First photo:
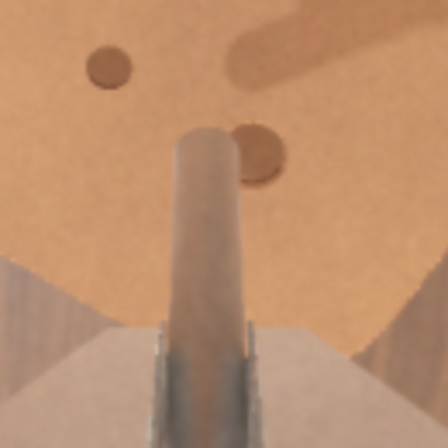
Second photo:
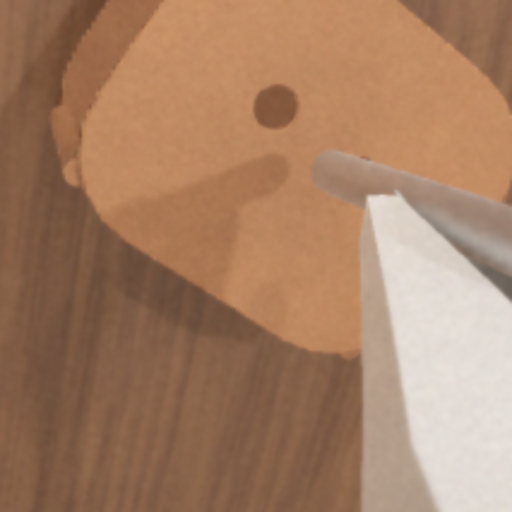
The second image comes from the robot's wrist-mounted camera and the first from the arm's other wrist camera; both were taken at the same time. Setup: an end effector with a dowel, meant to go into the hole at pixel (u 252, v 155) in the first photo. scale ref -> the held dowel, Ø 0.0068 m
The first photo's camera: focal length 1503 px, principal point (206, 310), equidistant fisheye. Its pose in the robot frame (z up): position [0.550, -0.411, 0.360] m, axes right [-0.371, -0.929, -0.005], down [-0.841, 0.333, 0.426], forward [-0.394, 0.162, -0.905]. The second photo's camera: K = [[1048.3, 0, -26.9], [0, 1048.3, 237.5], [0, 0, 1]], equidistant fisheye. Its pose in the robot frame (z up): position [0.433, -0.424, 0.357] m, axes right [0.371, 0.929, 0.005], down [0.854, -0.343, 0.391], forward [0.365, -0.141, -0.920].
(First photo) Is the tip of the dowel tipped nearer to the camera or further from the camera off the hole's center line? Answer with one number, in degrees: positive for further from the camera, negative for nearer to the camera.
-13

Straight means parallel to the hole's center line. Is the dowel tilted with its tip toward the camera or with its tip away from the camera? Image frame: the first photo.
It's tilted 13° with its tip toward the camera.

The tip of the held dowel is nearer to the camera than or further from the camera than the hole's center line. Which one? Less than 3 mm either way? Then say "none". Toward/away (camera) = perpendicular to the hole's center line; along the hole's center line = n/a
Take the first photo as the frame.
nearer
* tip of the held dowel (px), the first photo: (206, 154)
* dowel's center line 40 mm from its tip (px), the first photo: (206, 404)
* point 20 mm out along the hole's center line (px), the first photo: (257, 218)
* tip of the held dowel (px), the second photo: (331, 171)
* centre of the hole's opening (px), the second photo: (276, 109)
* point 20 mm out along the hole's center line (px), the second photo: (312, 146)
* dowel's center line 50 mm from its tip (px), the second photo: (475, 226)
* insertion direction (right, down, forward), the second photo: [0.00, -0.39, 0.92]
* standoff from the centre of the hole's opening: 15 mm
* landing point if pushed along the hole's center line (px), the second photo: (302, 141)
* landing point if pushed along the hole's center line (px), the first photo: (207, 110)

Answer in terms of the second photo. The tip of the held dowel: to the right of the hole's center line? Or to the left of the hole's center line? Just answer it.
right
